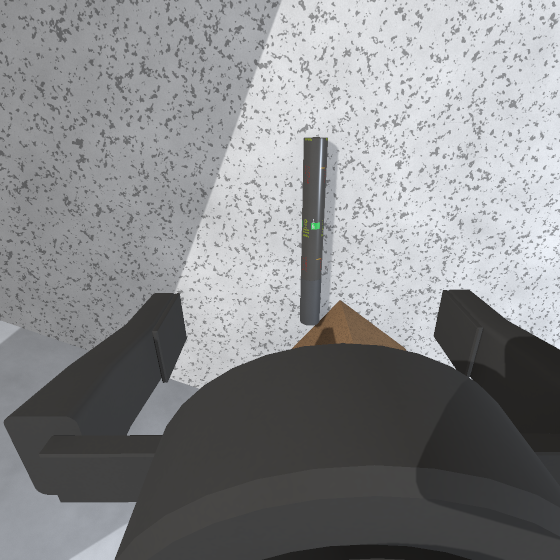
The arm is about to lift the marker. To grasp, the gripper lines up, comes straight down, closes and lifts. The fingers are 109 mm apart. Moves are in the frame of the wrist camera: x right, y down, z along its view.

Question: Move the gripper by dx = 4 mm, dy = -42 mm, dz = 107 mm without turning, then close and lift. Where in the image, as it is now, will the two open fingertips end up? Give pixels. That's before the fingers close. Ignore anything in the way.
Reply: (228, 244) and (376, 242)

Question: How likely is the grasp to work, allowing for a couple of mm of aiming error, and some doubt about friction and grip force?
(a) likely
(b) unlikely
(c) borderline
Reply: c
